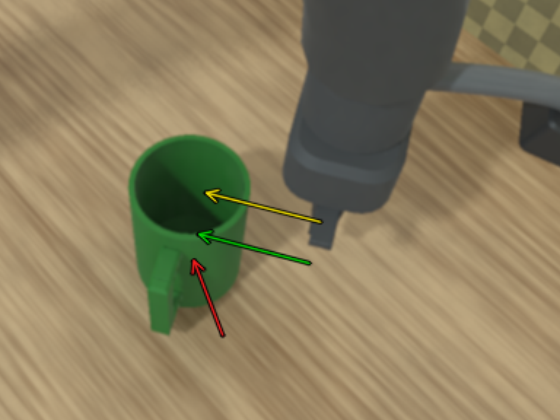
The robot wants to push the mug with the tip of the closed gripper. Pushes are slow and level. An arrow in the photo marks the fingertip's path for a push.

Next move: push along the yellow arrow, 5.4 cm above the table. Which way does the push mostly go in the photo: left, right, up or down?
left

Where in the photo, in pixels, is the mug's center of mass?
(185, 238)

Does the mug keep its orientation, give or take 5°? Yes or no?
No
